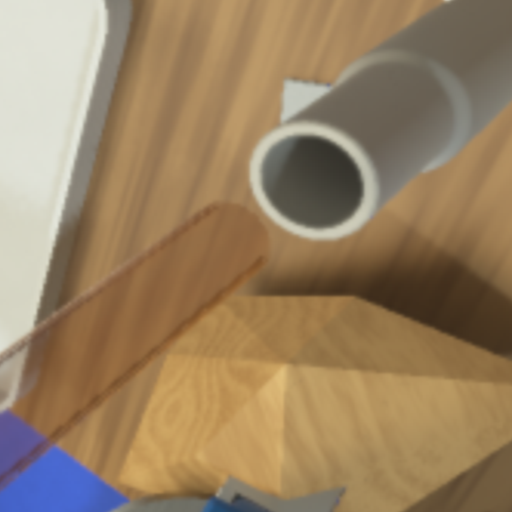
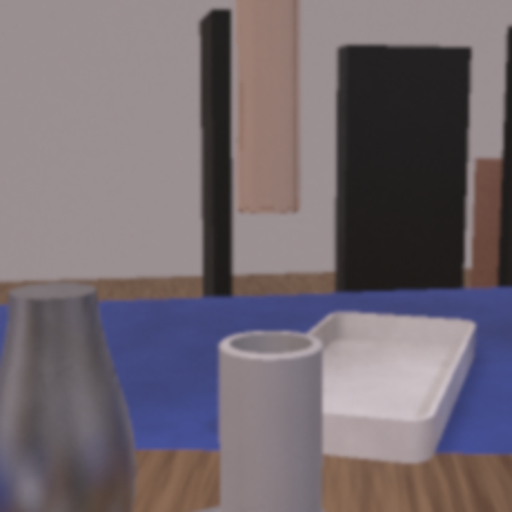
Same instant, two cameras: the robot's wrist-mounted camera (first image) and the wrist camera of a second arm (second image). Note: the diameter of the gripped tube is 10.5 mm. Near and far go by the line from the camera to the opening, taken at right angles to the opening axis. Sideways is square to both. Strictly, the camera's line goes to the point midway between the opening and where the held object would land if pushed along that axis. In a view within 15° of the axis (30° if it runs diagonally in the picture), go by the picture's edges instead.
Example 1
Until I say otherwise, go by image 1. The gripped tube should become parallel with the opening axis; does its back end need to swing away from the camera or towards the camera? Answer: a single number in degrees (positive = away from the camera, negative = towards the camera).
0

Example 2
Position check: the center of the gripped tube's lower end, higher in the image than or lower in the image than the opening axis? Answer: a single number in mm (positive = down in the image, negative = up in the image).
-1
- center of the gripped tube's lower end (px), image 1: (230, 239)
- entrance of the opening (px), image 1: (310, 182)
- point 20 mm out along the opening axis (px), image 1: (245, 233)
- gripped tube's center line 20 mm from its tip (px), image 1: (149, 301)
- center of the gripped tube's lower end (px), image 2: (268, 210)
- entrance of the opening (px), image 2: (271, 343)
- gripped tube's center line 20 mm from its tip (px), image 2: (268, 92)
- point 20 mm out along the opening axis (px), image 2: (271, 230)
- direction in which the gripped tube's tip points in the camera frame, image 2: [-0.01, 0.99, 0.15]
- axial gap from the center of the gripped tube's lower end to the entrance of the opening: 23 mm
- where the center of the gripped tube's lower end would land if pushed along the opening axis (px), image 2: (268, 342)
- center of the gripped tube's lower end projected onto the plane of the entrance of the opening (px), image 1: (307, 178)

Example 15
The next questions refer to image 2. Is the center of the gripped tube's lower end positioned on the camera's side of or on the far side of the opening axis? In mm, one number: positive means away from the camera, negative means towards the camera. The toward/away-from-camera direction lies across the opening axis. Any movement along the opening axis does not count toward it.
0
